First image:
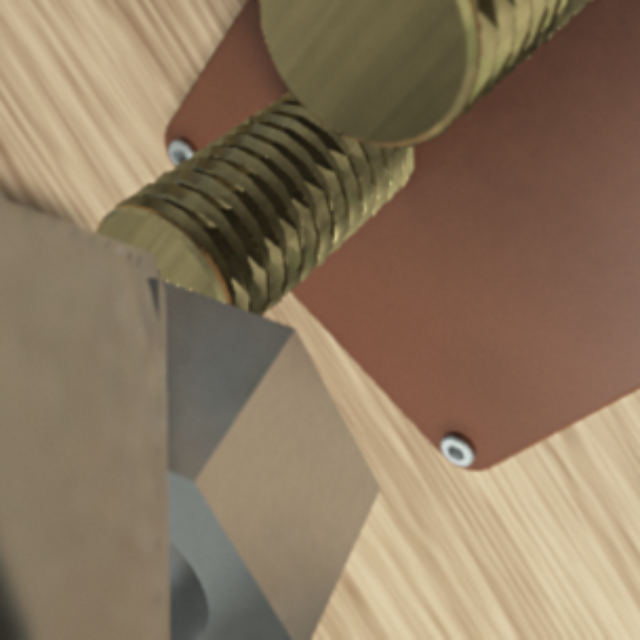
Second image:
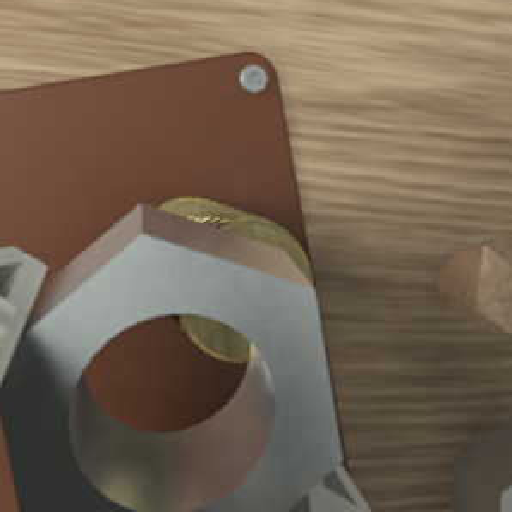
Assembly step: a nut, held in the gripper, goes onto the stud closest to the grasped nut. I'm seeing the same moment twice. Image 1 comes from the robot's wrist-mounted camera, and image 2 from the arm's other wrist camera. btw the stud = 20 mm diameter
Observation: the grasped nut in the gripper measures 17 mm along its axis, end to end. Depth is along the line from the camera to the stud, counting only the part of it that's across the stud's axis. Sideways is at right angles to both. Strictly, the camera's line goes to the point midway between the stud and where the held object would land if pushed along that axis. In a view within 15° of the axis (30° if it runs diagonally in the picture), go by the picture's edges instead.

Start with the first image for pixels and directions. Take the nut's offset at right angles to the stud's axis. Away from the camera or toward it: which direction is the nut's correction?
Away from the camera.
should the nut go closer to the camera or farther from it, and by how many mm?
farther from the camera, 3.3 mm
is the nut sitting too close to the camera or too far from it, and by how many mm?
too close to the camera, 3.3 mm
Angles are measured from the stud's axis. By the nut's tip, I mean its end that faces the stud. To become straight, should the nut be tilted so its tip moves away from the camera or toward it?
It should be tilted so its tip moves toward the camera.
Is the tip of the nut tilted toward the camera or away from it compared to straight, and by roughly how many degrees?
Away from the camera, 4°
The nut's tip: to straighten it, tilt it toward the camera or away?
Toward, by 4°.
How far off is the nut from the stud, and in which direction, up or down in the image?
12.7 mm down
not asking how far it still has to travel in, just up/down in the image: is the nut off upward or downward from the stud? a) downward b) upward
a
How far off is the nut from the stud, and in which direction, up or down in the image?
12.7 mm down
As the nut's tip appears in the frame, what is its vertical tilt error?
Tip tilted up
